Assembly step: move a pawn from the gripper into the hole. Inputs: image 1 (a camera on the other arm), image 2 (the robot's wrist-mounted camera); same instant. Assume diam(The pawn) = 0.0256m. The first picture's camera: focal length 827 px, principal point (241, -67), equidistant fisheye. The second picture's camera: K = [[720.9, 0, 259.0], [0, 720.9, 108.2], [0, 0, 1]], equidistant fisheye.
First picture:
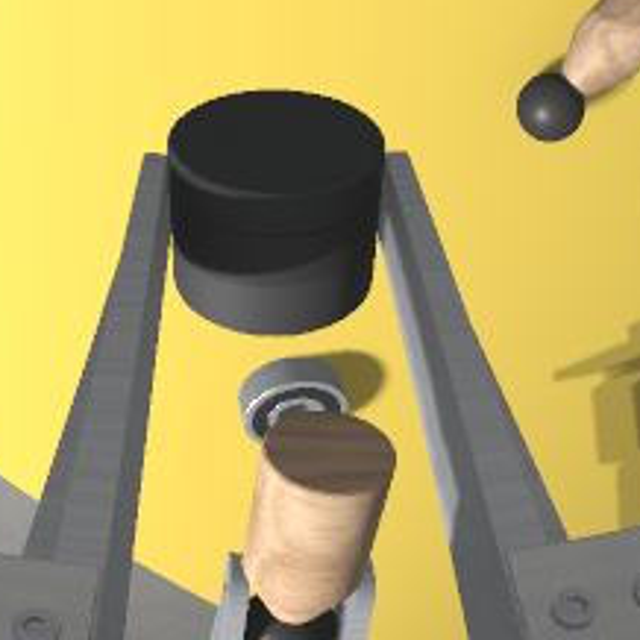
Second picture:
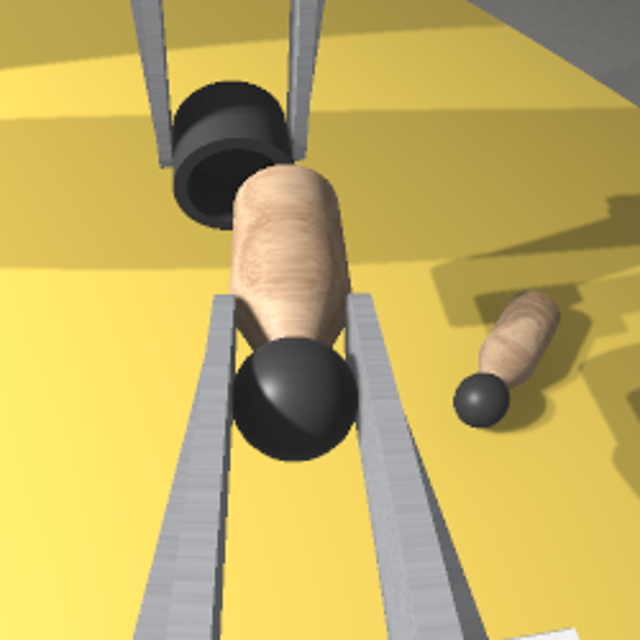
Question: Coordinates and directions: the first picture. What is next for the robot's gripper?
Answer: Swing the pawn's tail end 5 degrees right and 10 degrees away from the camera, pivoting on its leading end. Shift the pawn 12.5 mm left and 18.2 mm away from the camera. Then guide it straight in.

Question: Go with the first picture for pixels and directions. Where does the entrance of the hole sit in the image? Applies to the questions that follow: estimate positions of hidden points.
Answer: (273, 270)

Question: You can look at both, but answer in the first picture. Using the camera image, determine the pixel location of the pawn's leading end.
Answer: (330, 449)

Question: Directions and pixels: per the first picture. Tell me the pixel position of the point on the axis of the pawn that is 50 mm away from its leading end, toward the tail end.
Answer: (293, 602)

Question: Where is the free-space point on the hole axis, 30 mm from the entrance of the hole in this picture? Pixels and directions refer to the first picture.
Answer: (270, 379)

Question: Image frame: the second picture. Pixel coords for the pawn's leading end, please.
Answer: (286, 207)

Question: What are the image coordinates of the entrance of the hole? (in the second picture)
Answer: (235, 186)

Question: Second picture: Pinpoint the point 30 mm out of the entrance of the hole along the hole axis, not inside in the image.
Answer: (243, 263)

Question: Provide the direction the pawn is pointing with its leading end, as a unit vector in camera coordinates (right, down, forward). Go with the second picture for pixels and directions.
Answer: [0.01, -0.45, 0.89]

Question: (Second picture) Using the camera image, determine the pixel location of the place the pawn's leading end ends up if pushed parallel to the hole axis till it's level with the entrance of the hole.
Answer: (272, 132)

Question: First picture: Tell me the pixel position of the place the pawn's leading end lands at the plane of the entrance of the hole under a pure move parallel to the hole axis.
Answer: (341, 339)

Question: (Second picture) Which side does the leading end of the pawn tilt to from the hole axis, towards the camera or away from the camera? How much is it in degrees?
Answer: Away, 10 degrees

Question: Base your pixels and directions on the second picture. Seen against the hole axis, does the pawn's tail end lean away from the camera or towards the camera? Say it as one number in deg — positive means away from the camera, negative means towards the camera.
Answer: -10
